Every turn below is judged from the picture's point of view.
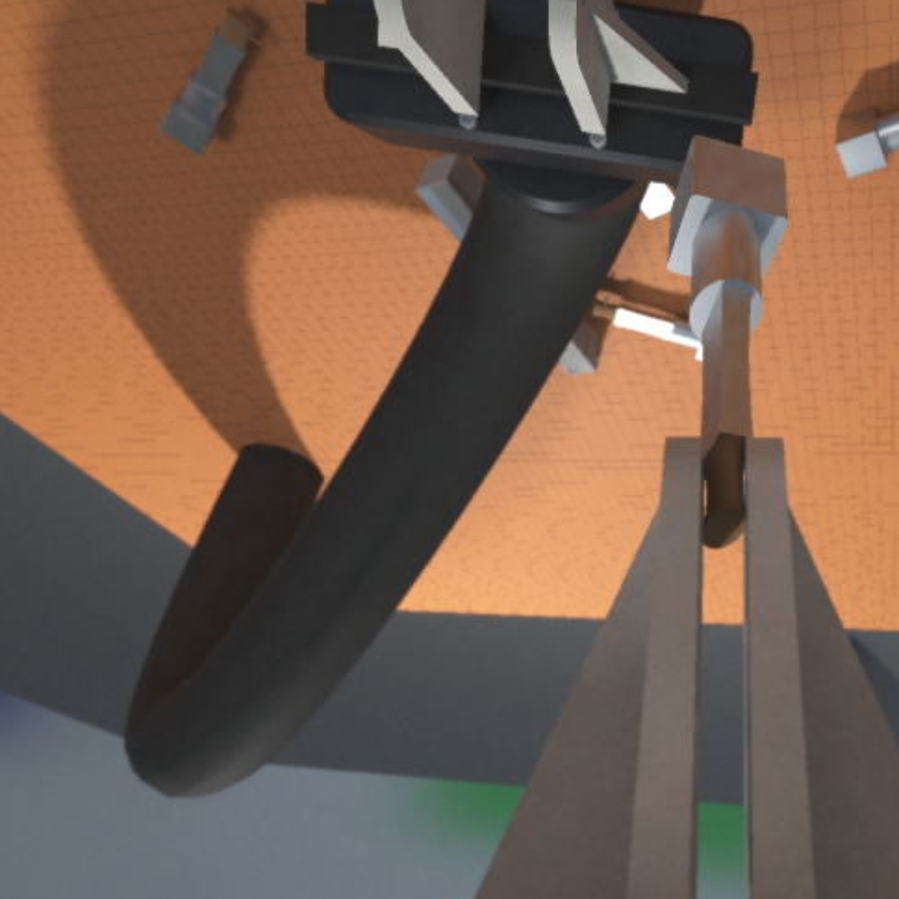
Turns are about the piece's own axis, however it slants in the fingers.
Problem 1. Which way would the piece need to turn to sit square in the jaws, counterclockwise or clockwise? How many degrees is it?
17 degrees counterclockwise
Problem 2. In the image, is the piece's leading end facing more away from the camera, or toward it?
Away
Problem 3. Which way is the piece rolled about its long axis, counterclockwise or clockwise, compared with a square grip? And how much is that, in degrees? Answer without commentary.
17 degrees clockwise
